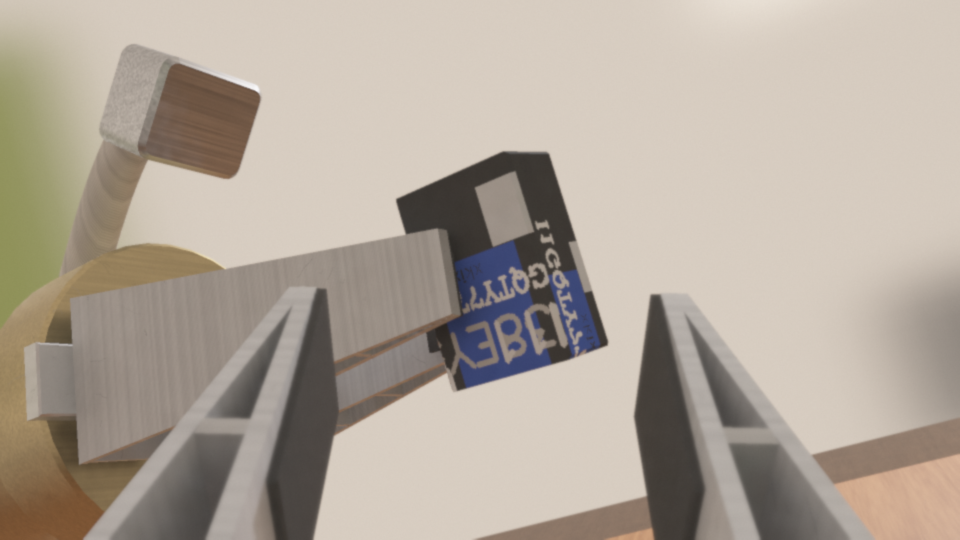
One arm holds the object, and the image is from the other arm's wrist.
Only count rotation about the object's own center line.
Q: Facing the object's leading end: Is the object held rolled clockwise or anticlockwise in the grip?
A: anticlockwise
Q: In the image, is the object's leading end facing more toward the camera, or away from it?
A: toward
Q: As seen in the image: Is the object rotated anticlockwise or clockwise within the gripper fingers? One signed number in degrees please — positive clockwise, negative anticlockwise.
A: -12
